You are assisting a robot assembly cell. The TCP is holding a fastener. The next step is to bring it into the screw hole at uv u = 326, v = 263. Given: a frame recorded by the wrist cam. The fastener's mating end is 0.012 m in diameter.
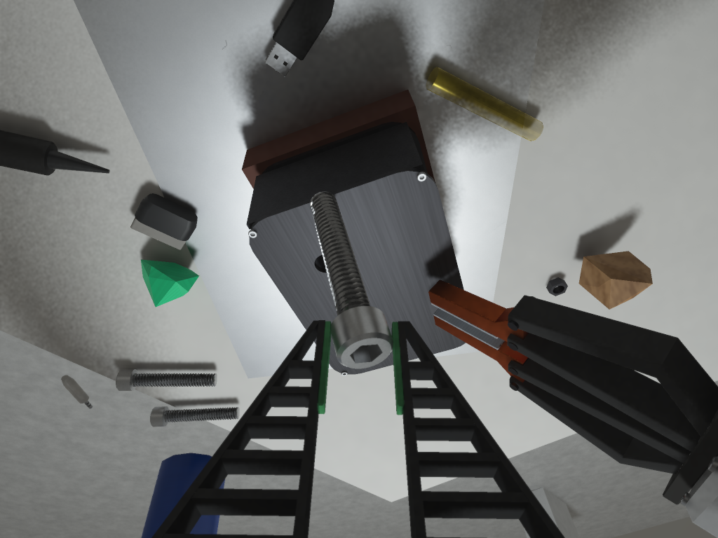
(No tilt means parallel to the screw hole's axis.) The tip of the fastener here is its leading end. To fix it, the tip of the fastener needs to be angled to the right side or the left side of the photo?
It needs to be angled to the right side.
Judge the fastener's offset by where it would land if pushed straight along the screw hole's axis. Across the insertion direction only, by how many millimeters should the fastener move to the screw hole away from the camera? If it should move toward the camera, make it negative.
+39 mm
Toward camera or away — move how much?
39 mm away from the camera.
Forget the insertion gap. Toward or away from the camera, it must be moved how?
Away from the camera
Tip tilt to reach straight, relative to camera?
3° away from the camera.
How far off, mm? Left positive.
1 mm
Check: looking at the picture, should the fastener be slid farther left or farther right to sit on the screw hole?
Farther right
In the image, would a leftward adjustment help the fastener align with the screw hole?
No
